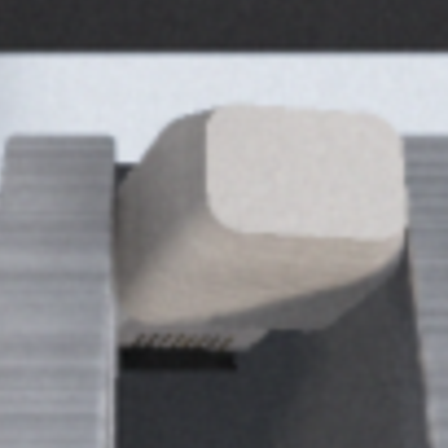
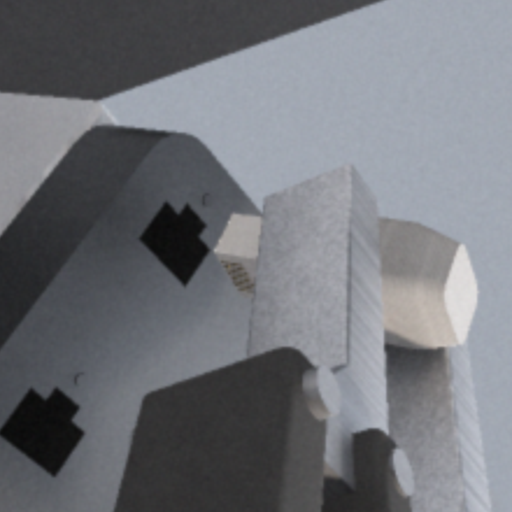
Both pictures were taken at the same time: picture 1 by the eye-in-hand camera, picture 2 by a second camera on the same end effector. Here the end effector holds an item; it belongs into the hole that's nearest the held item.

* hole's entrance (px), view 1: x=164, y=328
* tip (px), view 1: x=175, y=307
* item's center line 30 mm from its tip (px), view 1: x=288, y=189
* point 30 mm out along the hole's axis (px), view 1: x=162, y=297
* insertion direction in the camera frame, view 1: [0.00, 0.25, 0.97]
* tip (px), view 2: x=235, y=255
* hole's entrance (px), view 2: x=175, y=244
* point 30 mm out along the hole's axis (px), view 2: x=320, y=276
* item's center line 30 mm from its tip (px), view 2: x=433, y=289
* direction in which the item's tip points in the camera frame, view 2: [-0.90, -0.10, 0.42]
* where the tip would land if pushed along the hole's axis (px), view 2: x=182, y=243
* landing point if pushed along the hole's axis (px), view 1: x=175, y=319
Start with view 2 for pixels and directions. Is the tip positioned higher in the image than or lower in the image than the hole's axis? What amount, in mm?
0 mm
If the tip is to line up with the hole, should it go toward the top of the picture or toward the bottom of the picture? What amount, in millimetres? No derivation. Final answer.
0 mm
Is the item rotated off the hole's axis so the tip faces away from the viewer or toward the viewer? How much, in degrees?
toward, 18°
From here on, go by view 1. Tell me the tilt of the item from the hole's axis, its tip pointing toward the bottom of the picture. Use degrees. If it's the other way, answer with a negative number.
10
